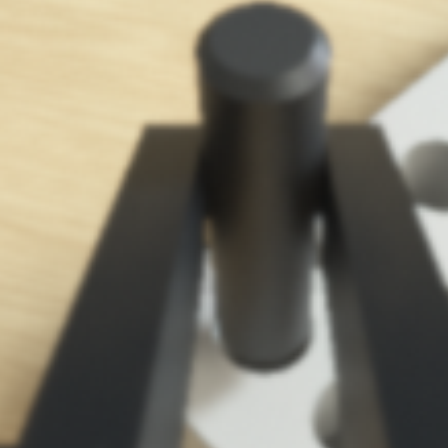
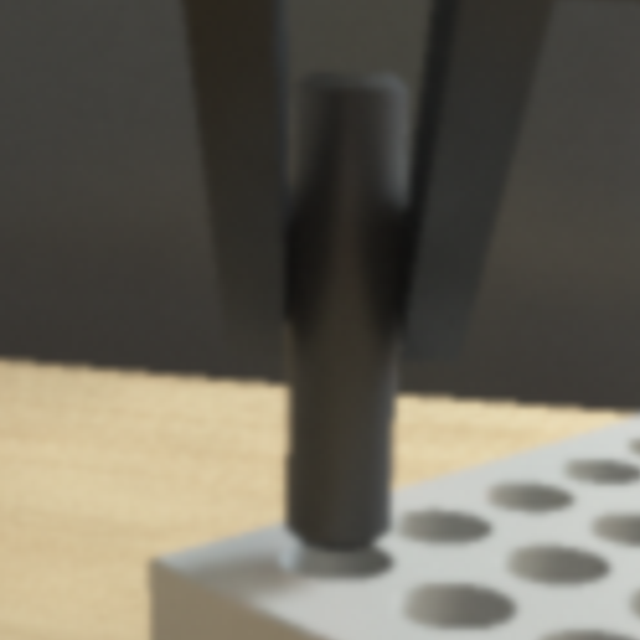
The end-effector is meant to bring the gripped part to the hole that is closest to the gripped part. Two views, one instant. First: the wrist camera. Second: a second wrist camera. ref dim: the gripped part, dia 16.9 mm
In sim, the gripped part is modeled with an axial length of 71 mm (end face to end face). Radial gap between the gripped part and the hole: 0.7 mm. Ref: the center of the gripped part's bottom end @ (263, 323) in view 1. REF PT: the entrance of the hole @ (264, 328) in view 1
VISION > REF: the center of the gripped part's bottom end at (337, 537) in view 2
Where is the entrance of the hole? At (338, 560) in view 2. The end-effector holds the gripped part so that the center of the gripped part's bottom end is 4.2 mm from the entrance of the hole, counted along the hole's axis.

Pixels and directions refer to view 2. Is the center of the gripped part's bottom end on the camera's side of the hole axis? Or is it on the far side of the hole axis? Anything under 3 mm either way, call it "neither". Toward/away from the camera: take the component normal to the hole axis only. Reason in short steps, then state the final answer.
View 2: tip at (337, 537), hole at (338, 560)
View 1: tip at (263, 323), hole at (264, 328)
Let g be the gap along the axis, d the offset away from view 2's camera, and s the offset to the right in view 2
s ≈ -0.3 mm
In view 2 it looks 3.5 mm out along the axis: 0.93 g + 0.36 d = 3.5
In view 1 it looks 1.0 mm out along the axis: 0.47 g + 0.88 d - 0.01 s = 1.0
Solving: g = 4.2 mm, d = -1.1 mm
Answer: neither

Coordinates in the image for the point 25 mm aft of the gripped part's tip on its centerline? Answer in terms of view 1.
(263, 247)

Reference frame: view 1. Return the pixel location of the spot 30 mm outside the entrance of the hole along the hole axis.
(264, 238)

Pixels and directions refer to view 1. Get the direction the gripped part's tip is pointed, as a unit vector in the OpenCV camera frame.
[0.00, 0.62, 0.78]

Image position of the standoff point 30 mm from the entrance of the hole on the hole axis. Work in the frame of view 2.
(344, 376)

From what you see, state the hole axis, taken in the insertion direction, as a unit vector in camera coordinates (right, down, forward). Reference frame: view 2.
[-0.03, 0.98, 0.18]

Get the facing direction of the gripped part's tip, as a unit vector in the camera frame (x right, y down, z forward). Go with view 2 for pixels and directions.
[-0.03, 0.98, 0.18]

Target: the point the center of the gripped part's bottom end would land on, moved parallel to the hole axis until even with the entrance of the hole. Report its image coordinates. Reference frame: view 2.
(336, 562)

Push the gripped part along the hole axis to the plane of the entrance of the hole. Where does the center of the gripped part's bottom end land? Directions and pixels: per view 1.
(263, 334)

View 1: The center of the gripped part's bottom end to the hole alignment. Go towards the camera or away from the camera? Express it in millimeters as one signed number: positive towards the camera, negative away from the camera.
-1.1

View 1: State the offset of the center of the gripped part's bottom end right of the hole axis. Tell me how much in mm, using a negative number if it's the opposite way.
-0.3

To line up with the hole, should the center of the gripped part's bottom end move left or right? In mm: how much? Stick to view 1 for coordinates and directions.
0.3 mm right
